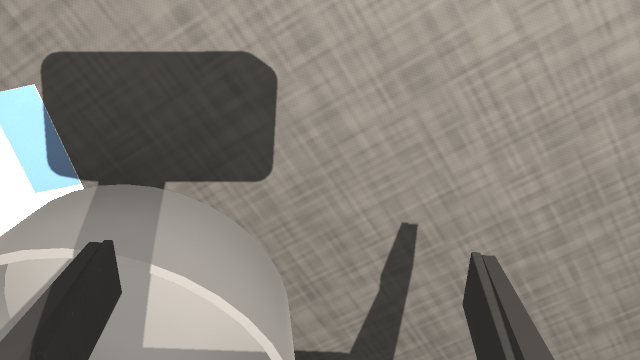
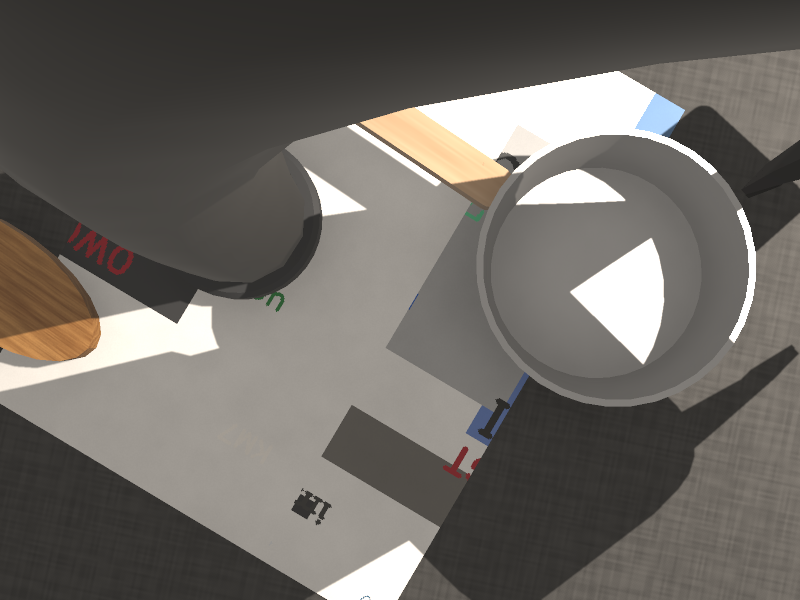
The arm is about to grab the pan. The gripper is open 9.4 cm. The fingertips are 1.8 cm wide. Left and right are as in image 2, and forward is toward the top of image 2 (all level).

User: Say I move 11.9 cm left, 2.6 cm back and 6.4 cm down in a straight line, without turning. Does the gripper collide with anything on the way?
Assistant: Yes
